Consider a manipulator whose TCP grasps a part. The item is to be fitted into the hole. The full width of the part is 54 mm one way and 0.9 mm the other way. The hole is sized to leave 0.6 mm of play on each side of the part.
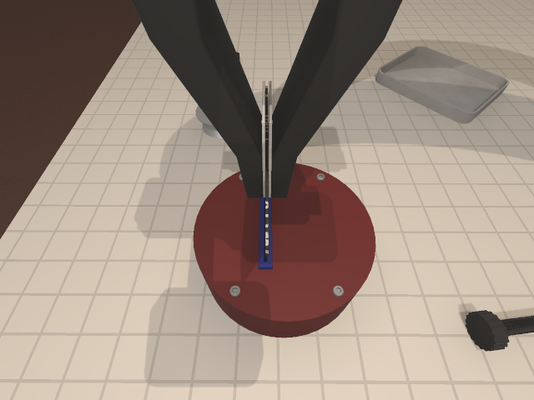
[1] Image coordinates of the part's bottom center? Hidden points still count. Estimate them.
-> [268, 201]
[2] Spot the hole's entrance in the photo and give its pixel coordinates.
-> [265, 224]
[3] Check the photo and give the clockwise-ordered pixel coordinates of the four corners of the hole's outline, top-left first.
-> [264, 192], [267, 192], [267, 261], [263, 261]
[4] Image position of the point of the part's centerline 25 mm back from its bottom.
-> [268, 195]
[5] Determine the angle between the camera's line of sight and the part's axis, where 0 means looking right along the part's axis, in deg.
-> 7
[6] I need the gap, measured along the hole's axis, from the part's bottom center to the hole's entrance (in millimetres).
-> 25.4
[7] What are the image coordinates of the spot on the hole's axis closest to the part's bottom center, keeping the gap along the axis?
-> [265, 202]
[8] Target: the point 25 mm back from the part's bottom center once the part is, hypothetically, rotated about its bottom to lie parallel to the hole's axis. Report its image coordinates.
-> [268, 174]
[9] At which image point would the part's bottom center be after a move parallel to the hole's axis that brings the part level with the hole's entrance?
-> [268, 223]
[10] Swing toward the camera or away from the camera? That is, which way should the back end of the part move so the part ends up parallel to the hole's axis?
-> away
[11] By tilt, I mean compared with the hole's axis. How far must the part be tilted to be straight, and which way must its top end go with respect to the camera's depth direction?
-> 29 degrees, top end away from the camera
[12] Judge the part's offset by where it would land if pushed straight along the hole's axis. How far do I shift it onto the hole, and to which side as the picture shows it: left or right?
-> 1.8 mm to the left
